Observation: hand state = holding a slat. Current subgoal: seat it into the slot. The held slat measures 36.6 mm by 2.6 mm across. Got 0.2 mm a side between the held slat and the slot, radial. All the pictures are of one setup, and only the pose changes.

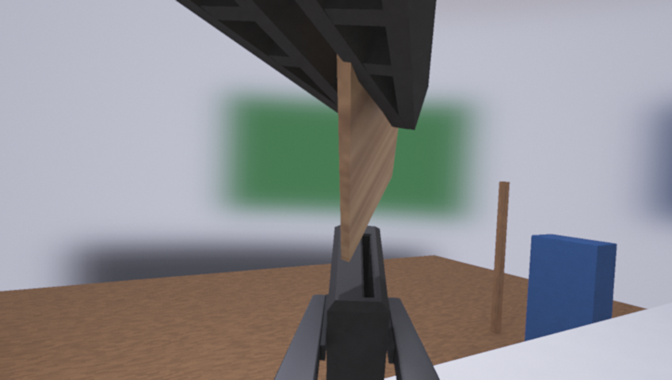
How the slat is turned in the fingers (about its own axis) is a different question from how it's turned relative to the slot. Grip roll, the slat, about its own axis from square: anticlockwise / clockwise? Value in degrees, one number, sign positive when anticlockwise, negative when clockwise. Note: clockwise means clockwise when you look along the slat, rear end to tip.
2

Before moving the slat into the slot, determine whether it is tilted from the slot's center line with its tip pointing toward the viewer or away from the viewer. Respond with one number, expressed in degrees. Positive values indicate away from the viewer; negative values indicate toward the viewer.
29

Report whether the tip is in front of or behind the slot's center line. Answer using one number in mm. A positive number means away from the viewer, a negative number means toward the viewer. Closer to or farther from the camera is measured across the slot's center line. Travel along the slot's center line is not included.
4

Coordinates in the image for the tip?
(368, 214)

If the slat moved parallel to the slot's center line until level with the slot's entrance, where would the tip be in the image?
(366, 255)

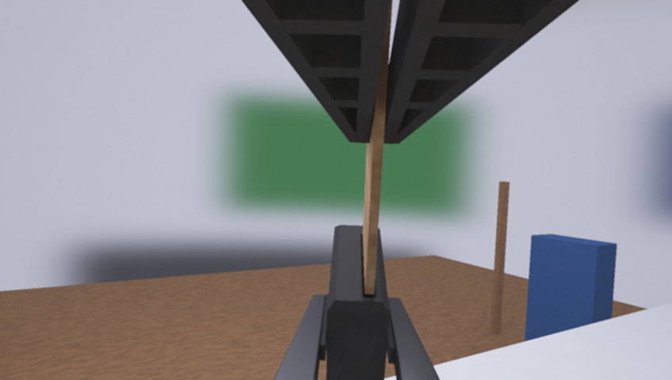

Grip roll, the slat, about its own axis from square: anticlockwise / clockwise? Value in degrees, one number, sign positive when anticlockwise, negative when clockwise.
0

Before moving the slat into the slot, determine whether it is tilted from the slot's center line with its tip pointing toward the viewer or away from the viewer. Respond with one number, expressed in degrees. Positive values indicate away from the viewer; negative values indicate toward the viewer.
0

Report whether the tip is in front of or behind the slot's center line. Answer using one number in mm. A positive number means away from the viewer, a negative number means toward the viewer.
0

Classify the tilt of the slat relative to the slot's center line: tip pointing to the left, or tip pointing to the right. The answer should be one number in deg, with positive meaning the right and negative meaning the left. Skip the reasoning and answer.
0

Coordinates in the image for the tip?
(367, 260)

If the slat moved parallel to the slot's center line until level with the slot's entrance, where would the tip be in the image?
(367, 261)
